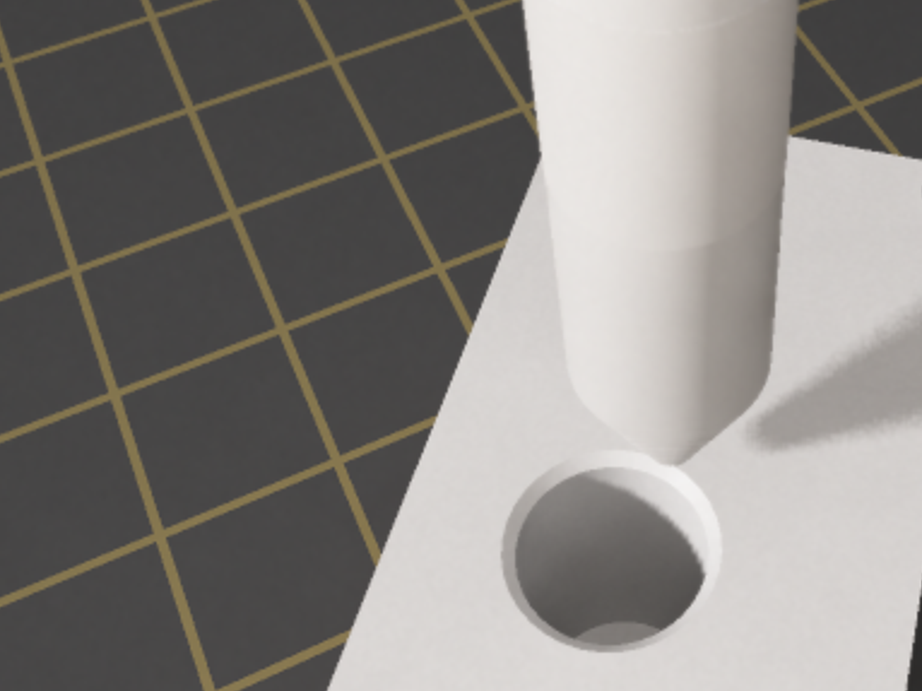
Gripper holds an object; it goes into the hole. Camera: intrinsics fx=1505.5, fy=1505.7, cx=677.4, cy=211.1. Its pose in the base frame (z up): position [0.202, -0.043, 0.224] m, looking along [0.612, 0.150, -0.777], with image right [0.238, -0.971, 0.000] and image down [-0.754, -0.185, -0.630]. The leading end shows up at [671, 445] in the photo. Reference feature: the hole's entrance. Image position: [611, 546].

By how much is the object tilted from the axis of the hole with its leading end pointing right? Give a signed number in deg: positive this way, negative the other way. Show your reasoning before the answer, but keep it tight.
Leading end at [671, 445]
50 mm back along its center line: [664, 144]
If it were straight, that would be at [669, 144]
The difference has a component of 4.7 px left
At about 11.84 px/mm, that's 4.7 / 11.84 = 0.4 mm
Its top leans asin(0.4 / 50) = 0° that way
Answer: 0
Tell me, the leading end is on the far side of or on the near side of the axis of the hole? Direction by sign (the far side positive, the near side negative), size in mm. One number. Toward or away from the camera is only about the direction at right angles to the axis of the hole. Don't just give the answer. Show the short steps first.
Leading end at [671, 445], hole at [611, 546]
Gap along the axis ≈ 6.1 mm
Pushed straight in, it lands at [671, 473]
Its miss has a component of 70.8 px to the far side
Scale that way ≈ 8.08 px/mm
Offset = 70.8 / 8.08 = 8.8 mm
Answer: 8.8
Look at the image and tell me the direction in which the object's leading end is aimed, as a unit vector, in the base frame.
[0.00, -0.01, -1.00]
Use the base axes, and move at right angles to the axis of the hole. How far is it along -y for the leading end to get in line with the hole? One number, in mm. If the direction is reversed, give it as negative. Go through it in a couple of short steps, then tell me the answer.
Move right ≈ -7.0 mm, along [0.29, -0.96, 0.00]
Move to the far side ≈ -8.8 mm, along [0.96, 0.29, 0.00]
y: -7.0 × -0.96 + -8.8 × 0.29 = 4.2 mm
Answer: -4.2
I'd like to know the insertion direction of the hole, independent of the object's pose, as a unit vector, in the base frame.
[0.00, 0.00, -1.00]
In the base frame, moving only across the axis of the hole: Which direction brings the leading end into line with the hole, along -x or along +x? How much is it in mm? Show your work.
Move right ≈ -7.0 mm, along [0.29, -0.96, 0.00]
Move to the far side ≈ -8.8 mm, along [0.96, 0.29, 0.00]
x: -7.0 × 0.29 + -8.8 × 0.96 = -10.5 mm
Answer: 10.5 mm -x
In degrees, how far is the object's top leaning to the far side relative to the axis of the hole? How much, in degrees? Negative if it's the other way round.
0
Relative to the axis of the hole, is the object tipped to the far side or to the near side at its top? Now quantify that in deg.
0 degrees
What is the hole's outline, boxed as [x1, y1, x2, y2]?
[514, 461, 708, 639]
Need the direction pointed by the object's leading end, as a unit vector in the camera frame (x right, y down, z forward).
[0.01, 0.63, 0.78]
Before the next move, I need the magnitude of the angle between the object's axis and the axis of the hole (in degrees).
0
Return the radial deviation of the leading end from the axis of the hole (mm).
11.2
